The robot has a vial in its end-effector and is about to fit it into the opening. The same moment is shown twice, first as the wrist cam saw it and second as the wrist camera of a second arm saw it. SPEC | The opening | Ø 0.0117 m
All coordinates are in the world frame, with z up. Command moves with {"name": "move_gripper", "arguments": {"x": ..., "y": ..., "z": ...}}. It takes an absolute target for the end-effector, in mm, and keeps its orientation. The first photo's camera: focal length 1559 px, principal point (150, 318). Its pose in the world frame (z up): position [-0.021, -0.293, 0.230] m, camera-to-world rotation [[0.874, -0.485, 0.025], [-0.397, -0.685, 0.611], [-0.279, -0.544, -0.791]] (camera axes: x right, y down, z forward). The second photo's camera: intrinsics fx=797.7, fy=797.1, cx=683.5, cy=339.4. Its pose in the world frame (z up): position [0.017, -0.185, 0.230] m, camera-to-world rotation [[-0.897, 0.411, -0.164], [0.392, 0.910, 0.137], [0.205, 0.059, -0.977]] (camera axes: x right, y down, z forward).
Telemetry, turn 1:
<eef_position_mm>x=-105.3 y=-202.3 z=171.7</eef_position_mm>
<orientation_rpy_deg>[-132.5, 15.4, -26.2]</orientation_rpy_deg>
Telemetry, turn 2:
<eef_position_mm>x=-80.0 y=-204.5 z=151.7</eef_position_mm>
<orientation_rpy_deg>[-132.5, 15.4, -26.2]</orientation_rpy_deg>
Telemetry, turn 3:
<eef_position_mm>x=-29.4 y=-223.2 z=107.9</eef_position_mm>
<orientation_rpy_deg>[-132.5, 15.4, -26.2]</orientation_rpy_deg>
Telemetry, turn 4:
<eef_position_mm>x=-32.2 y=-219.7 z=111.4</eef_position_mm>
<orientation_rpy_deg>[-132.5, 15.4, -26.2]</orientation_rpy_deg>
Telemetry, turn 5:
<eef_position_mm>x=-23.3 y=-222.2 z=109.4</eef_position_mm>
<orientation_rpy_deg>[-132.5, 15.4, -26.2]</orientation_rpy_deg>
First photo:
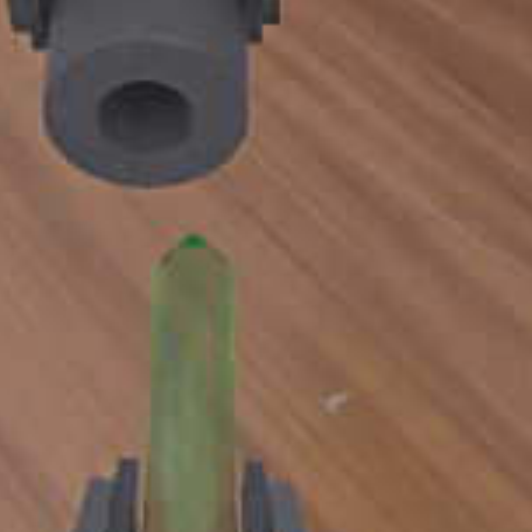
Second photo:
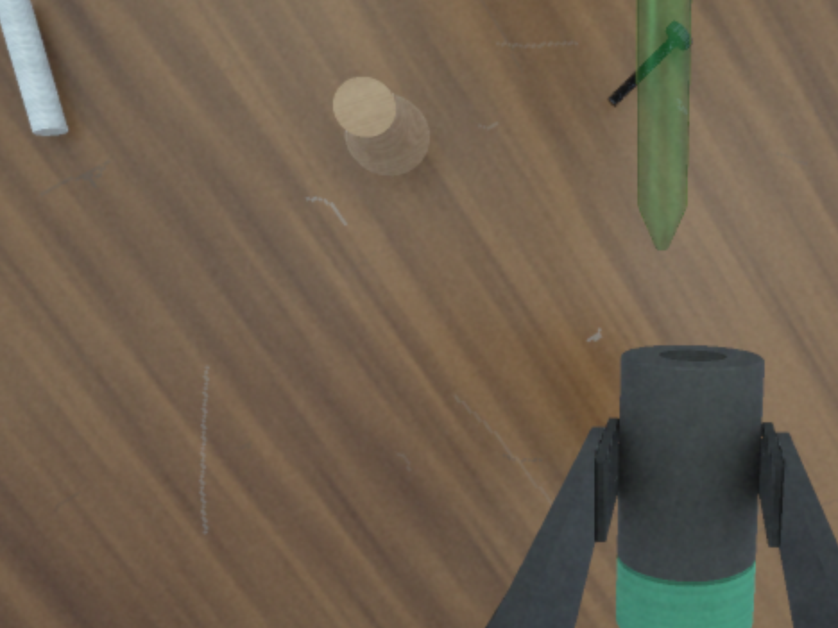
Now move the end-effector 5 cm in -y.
{"name": "move_gripper", "arguments": {"x": -23.3, "y": -272.2, "z": 109.4}}

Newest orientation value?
[-132.5, 15.4, -26.2]
